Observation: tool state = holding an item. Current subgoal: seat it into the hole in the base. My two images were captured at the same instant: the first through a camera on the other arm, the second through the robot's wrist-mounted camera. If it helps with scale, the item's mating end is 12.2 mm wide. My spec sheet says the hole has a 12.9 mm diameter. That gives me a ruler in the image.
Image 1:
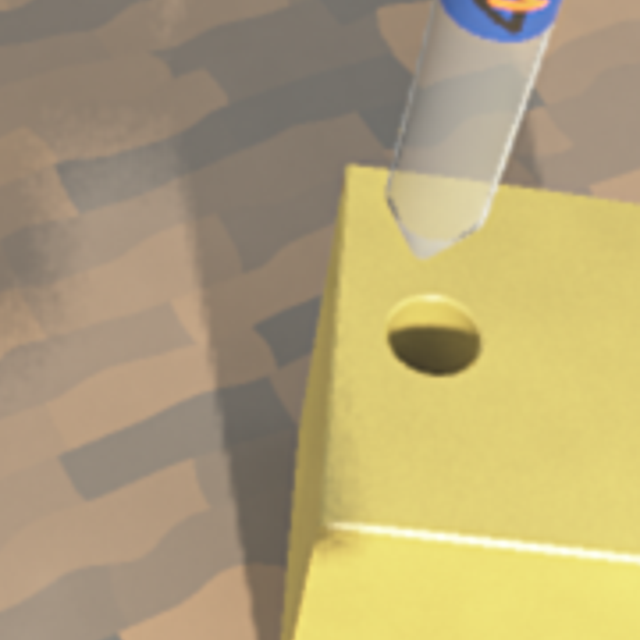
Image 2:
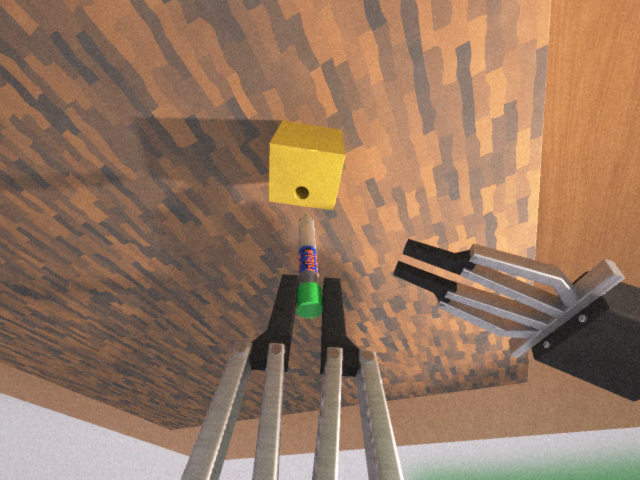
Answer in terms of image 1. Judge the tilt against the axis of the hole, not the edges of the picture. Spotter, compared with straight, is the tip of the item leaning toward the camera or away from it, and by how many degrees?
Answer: Away from the camera, 5°
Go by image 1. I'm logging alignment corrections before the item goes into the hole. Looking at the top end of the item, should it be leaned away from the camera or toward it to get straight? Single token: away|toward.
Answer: away
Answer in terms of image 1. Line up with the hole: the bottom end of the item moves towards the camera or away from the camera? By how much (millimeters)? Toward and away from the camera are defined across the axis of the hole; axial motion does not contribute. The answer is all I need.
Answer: 7.3 mm away
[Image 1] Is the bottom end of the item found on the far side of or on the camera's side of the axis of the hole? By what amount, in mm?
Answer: 7.3 mm to the camera's side
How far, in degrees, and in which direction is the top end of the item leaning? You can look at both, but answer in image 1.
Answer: 2° to the right
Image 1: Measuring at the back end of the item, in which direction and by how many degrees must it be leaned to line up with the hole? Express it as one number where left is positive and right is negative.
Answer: +2°
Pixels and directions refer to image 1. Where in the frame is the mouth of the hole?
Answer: (434, 335)
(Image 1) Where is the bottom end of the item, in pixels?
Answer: (422, 248)
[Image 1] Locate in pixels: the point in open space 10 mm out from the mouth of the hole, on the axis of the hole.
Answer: (446, 291)
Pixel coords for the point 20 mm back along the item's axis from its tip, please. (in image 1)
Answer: (451, 151)
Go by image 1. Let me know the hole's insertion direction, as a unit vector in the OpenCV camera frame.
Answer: [-0.08, 0.47, 0.88]
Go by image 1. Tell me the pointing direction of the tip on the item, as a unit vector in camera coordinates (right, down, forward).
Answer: [-0.08, 0.38, 0.92]
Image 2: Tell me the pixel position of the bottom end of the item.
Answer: (305, 215)
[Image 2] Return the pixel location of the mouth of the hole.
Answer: (301, 193)
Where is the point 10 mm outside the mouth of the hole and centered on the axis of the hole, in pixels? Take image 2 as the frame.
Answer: (300, 198)
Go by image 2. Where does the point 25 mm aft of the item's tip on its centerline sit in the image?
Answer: (306, 233)
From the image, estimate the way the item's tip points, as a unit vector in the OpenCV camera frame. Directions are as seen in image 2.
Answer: [-0.07, -0.62, 0.78]
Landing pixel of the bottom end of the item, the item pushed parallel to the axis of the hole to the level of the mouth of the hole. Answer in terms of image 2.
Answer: (308, 199)
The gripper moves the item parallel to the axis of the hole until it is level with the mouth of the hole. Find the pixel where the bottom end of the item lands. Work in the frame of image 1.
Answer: (392, 368)
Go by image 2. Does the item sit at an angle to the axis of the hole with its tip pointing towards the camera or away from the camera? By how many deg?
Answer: 1 deg away
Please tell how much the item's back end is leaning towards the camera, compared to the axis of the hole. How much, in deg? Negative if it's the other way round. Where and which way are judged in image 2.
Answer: +1
